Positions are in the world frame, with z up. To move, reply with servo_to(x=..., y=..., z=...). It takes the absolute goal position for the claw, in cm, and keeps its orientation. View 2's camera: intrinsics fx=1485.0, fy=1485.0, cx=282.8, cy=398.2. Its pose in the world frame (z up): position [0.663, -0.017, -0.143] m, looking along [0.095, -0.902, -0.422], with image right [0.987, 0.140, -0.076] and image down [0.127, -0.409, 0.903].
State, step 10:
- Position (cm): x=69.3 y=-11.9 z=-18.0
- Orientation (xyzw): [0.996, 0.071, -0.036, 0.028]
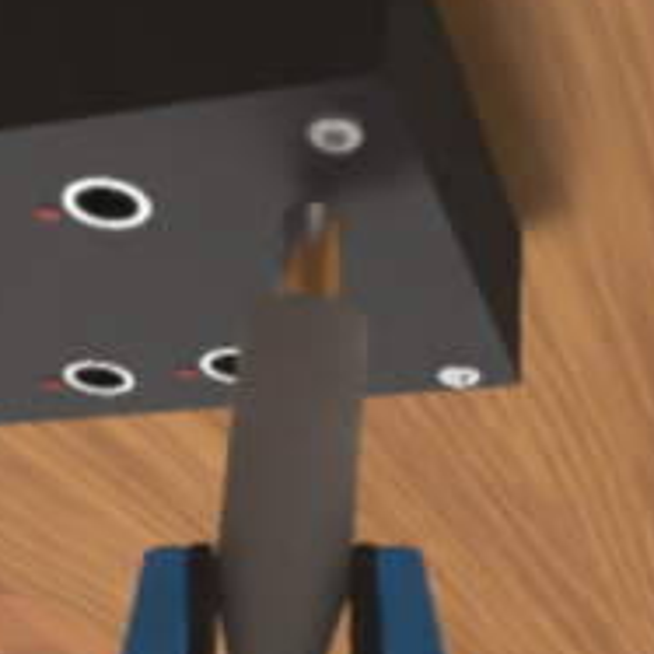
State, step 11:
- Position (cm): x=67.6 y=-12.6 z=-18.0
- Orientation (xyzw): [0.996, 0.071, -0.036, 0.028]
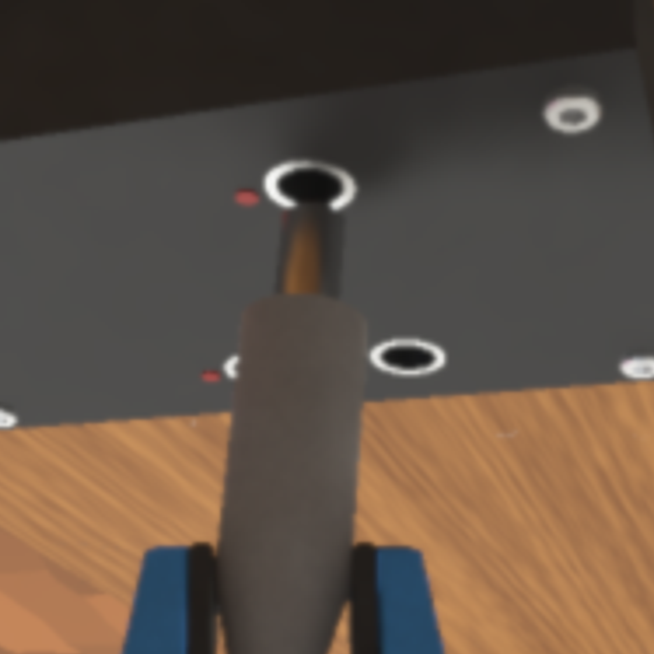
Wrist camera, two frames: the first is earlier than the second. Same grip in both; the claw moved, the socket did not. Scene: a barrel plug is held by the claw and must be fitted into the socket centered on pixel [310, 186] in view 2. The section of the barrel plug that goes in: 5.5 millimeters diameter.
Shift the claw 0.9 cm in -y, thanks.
servo_to(x=67.6, y=-13.5, z=-18.0)
